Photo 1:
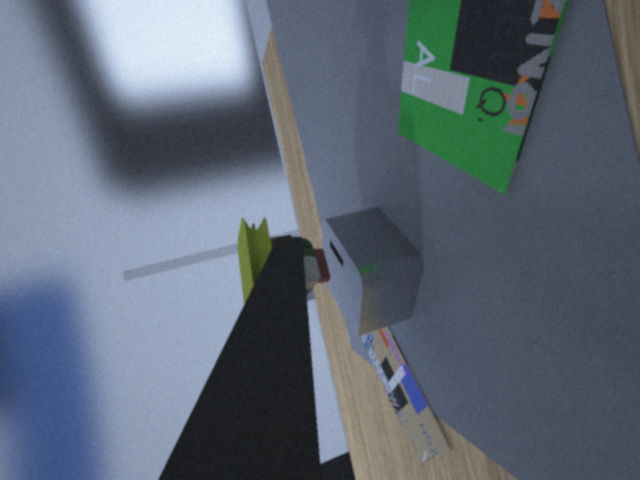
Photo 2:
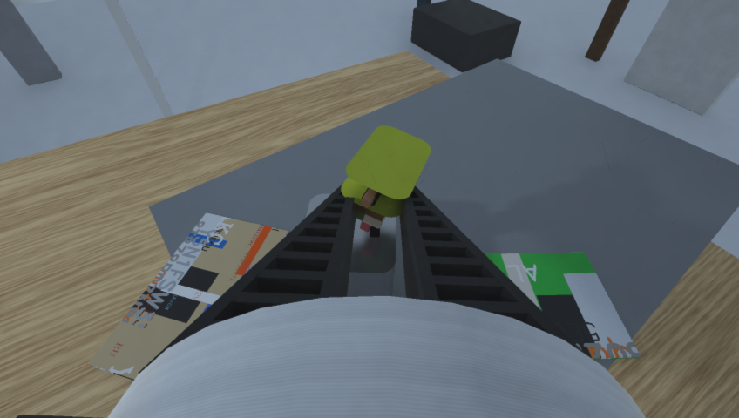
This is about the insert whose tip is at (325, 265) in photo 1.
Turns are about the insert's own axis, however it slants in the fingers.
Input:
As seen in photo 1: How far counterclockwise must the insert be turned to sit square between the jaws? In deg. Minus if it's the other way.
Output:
+20
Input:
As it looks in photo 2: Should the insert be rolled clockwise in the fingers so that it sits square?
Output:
No
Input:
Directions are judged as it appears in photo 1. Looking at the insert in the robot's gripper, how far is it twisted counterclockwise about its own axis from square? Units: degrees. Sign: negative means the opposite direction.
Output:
-20
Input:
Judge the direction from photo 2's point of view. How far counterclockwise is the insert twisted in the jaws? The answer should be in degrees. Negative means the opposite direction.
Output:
-20
